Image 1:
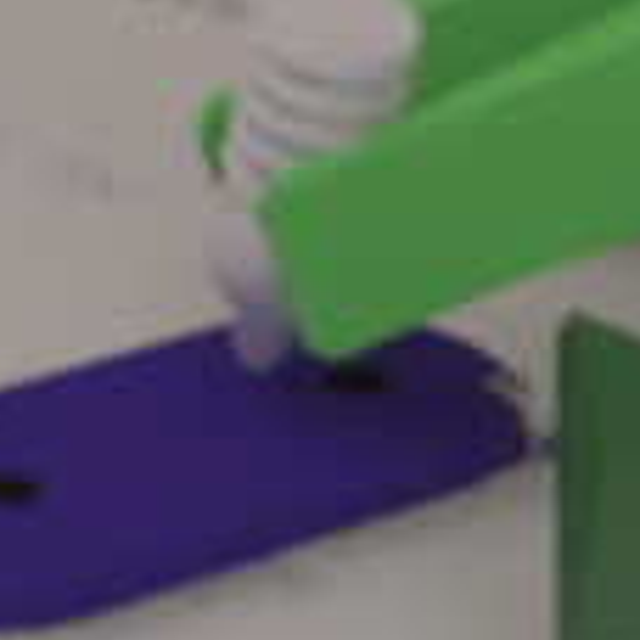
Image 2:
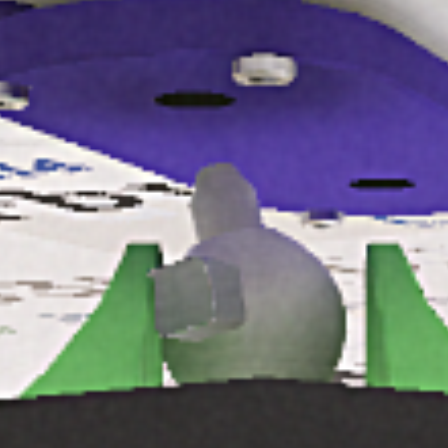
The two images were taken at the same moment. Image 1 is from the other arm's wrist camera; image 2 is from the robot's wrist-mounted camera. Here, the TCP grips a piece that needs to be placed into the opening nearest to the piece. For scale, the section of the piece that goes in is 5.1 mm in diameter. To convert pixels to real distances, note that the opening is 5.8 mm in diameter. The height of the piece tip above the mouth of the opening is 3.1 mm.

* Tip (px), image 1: (256, 360)
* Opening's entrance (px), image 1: (357, 380)
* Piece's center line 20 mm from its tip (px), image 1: (307, 153)
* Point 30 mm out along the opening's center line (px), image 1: (394, 29)
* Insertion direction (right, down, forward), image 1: [-0.04, 0.80, 0.60]
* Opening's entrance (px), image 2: (194, 100)
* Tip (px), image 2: (214, 168)
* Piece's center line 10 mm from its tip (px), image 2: (245, 298)
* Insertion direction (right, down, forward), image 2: [0.00, -0.97, 0.25]
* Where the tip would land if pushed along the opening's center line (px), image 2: (215, 127)
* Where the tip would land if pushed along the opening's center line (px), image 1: (253, 394)
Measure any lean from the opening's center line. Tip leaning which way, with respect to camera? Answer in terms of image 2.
Away from the camera.
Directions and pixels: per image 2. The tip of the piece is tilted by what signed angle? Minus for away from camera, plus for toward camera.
-4°
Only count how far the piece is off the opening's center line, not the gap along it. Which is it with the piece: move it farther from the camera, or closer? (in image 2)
Move it closer to the camera, 10 mm.
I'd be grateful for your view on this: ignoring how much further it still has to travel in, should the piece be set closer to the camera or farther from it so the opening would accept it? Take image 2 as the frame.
closer
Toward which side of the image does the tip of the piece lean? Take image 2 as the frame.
Left
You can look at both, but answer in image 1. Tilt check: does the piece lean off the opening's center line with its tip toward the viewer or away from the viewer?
Away
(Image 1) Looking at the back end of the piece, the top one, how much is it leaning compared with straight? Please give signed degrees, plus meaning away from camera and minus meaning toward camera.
-11°
